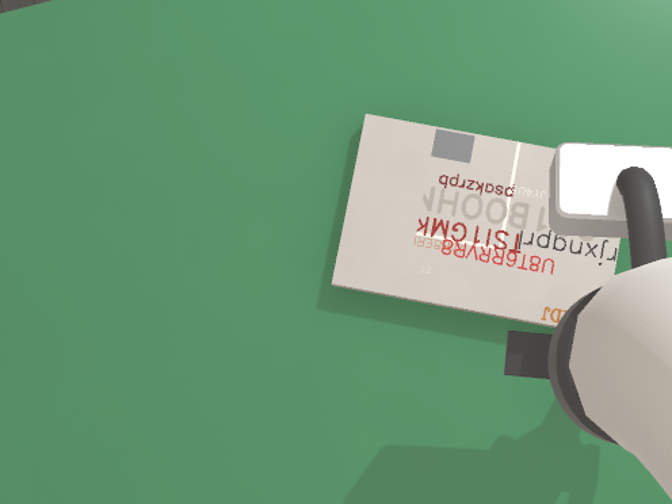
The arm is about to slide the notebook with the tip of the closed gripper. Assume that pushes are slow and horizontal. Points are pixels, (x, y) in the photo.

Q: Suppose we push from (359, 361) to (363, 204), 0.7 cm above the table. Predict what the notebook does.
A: It slides, and turns clockwise by about 25° (seen from above).
